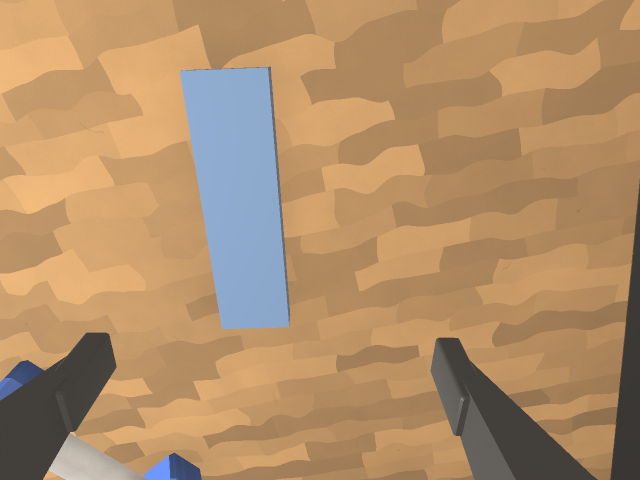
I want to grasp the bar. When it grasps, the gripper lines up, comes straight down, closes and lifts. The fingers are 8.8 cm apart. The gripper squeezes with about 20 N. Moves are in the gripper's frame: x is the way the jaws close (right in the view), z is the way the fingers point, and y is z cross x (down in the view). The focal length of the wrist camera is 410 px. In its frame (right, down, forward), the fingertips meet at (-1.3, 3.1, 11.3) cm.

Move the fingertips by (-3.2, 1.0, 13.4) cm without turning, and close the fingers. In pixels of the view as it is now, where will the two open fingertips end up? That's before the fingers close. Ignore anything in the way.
(164, 211) and (315, 214)

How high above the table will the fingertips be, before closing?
1.0 cm

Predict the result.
It's held firmly, and lifts cleanly.
